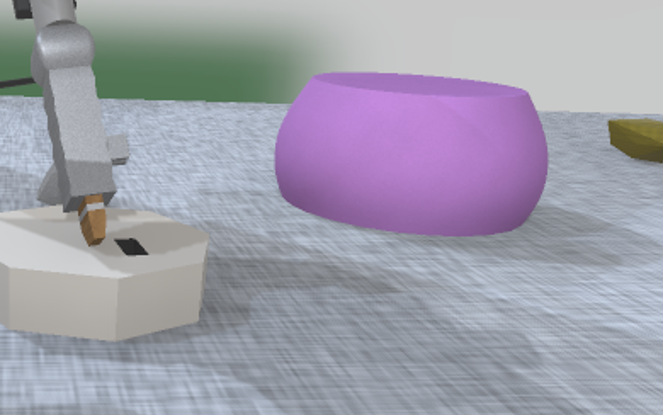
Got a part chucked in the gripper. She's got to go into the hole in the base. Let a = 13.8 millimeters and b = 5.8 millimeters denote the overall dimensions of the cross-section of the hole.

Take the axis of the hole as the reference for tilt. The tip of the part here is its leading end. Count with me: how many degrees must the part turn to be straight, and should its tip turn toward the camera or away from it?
28 degrees, away from the camera.
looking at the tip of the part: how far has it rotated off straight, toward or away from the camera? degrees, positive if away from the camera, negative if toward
-28°
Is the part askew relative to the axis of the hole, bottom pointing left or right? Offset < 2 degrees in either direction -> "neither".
right
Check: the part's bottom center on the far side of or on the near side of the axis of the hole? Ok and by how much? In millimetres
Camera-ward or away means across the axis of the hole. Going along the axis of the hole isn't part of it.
near side, 5 mm
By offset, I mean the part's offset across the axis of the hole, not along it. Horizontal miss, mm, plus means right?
-8 mm
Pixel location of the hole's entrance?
(130, 246)
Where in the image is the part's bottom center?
(96, 241)
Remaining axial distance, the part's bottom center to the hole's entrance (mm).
2 mm
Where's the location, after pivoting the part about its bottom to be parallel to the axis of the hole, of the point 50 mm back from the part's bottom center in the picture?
(106, 26)
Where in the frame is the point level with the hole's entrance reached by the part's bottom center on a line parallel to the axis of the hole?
(96, 251)
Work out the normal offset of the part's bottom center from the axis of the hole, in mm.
10 mm
